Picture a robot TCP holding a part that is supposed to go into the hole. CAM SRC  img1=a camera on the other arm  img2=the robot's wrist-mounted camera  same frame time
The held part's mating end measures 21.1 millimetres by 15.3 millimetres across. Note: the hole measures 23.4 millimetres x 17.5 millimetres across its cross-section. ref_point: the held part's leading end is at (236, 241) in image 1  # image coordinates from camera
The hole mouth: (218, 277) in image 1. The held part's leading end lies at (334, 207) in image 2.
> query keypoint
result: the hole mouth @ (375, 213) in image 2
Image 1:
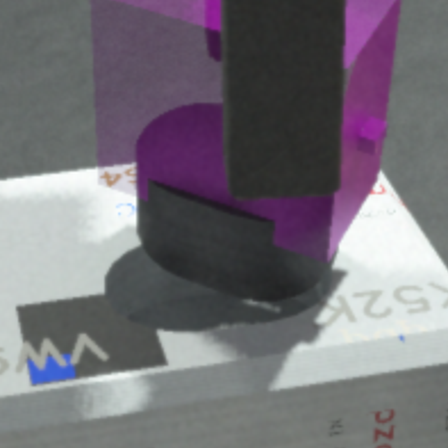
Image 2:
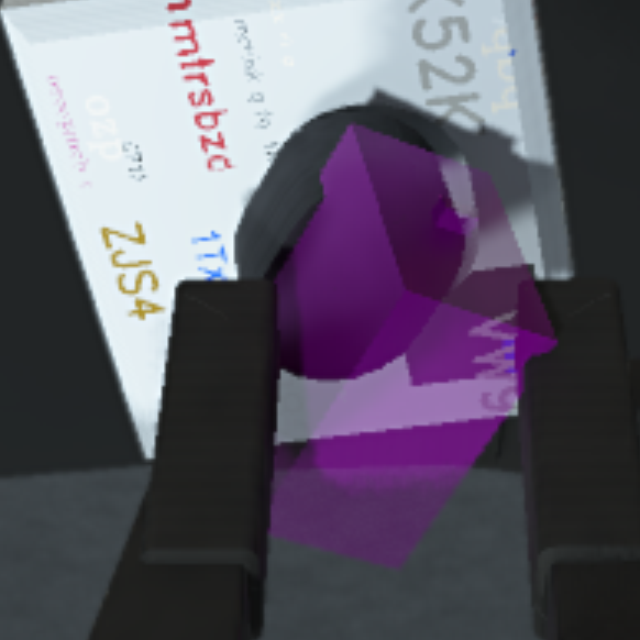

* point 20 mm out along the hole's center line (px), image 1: (215, 99)
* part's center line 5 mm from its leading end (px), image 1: (237, 205)
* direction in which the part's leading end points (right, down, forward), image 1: [-0.01, 0.74, 0.67]
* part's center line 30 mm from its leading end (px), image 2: (401, 433)
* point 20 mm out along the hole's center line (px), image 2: (373, 363)
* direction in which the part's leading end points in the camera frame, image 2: [-0.21, -0.57, 0.79]
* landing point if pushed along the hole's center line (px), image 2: (335, 194)
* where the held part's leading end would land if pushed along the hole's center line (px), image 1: (236, 257)
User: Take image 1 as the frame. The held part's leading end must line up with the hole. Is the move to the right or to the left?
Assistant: left
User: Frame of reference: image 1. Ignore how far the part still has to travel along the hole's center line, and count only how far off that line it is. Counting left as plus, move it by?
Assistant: 1.9 mm
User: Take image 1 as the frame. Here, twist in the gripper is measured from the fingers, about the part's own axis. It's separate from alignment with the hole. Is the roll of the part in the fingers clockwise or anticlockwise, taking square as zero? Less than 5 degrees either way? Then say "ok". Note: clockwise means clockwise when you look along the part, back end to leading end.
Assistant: clockwise
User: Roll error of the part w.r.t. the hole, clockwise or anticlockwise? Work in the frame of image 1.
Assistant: clockwise
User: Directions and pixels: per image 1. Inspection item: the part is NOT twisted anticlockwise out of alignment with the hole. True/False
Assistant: True
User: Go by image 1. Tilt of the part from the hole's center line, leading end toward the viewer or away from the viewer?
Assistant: away
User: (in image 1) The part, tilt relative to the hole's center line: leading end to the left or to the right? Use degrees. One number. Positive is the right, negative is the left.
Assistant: -2
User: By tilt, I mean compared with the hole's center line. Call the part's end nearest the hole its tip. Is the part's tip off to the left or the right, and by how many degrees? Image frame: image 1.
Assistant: The left, 2°
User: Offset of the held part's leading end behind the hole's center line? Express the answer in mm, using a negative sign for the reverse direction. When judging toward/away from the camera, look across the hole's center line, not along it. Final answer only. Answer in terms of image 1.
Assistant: 3.7
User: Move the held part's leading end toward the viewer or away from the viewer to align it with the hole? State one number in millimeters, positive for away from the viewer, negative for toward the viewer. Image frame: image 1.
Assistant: -3.7
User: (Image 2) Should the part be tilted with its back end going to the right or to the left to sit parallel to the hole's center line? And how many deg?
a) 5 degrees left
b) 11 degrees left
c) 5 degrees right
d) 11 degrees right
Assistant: b
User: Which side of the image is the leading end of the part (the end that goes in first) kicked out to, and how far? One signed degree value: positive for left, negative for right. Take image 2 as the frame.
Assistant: 11°
